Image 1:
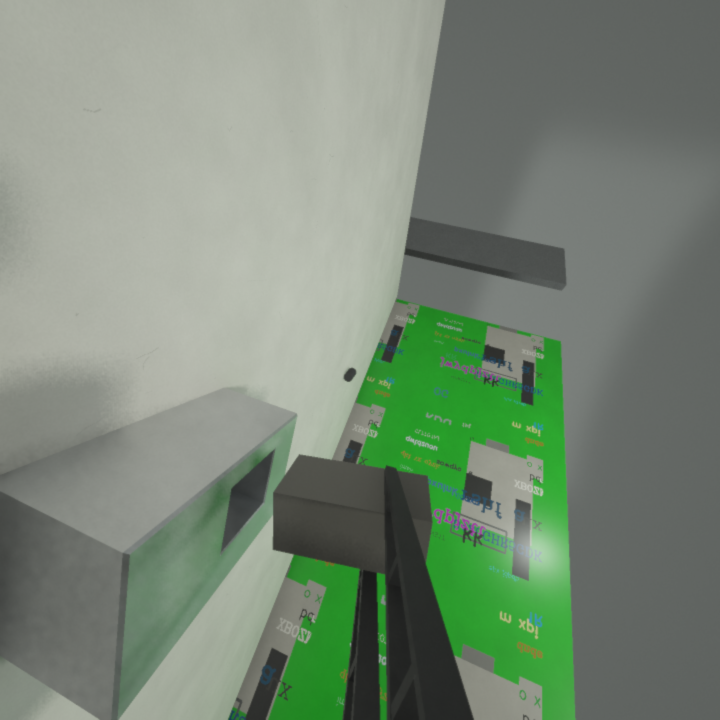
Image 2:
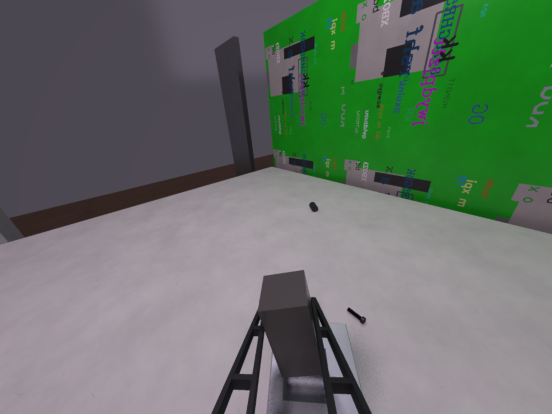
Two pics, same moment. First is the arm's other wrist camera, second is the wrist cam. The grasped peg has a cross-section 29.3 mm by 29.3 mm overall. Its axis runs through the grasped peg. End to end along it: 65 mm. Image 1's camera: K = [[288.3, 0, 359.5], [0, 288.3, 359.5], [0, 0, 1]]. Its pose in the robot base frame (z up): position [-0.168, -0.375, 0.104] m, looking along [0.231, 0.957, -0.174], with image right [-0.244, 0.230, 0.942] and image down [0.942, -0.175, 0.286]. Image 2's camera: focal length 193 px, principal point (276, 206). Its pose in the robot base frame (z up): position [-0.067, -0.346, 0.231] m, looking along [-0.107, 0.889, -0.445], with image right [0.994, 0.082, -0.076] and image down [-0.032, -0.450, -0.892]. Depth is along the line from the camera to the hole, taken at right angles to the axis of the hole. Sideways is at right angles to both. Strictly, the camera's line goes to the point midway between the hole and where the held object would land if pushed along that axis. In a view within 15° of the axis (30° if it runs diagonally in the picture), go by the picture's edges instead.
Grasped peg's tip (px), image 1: (286, 498)
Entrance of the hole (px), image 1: (250, 497)
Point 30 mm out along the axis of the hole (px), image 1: (308, 521)
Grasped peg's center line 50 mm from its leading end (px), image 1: (392, 518)
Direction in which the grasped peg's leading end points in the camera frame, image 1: [-0.98, -0.11, 0.14]
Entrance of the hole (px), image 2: (305, 371)
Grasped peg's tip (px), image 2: (301, 353)
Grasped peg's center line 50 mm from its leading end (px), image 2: (287, 305)
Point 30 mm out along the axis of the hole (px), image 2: (305, 350)
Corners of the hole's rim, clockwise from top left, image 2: (285, 347), (324, 349), (331, 403), (283, 399)
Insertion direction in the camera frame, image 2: [0.08, 0.89, 0.44]
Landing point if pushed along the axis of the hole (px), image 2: (302, 364)
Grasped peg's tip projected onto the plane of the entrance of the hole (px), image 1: (257, 486)
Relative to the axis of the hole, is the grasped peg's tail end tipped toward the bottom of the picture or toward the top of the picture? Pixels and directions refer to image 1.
Up
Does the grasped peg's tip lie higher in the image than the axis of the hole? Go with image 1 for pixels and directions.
Yes
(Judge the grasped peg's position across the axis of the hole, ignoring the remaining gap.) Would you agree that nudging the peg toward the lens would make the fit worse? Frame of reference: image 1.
No
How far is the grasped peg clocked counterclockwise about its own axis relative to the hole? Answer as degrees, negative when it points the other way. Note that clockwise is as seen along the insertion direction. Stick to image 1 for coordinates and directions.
+2
